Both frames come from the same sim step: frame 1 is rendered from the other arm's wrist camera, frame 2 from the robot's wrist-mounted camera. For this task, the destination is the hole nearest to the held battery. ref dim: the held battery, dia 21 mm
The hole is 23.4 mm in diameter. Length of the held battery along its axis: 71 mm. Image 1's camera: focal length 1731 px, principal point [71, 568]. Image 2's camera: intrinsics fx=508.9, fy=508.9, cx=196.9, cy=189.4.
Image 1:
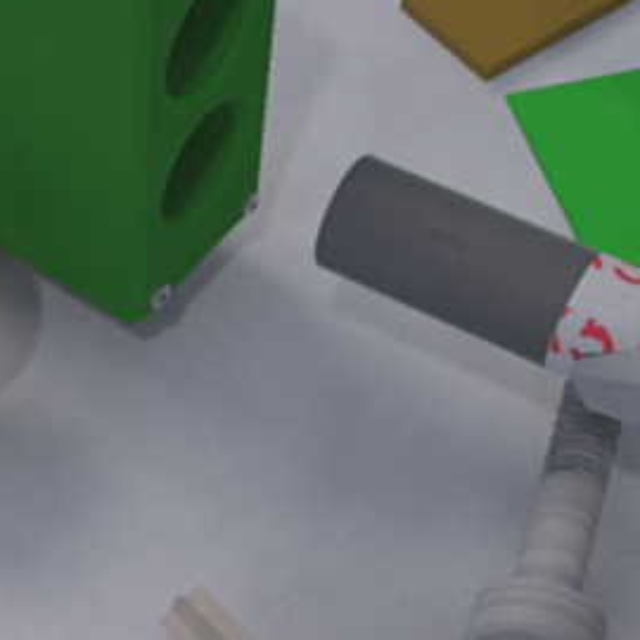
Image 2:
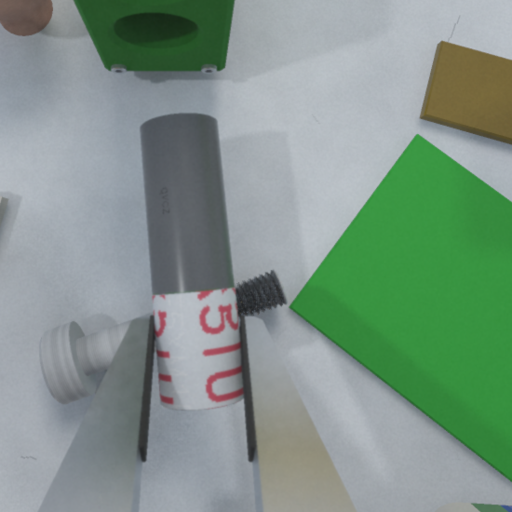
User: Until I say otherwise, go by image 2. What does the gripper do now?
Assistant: Swing the held battery's rear end 5° to the left, pivoting on its tip. Shift the held battery 6 mm to the left. Then push it straight in.
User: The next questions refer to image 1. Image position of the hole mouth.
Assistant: [205, 166]
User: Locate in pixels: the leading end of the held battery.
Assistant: [342, 210]
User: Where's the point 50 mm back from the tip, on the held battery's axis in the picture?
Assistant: [608, 326]
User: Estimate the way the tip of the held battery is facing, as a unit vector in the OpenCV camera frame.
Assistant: [-0.83, -0.45, 0.32]
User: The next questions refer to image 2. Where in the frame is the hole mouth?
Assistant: [156, 36]
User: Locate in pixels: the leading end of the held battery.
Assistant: [178, 124]
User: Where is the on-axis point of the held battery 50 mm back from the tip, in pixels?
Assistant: [195, 316]
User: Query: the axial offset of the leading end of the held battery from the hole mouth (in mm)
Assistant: 25 mm
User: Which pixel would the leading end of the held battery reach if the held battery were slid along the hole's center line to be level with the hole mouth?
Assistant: [179, 35]
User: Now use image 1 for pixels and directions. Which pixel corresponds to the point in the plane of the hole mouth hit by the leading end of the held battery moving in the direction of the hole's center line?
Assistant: [226, 146]
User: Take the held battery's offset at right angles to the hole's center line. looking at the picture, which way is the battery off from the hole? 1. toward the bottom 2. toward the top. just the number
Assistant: 2
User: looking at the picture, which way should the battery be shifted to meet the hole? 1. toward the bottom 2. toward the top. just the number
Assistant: 1
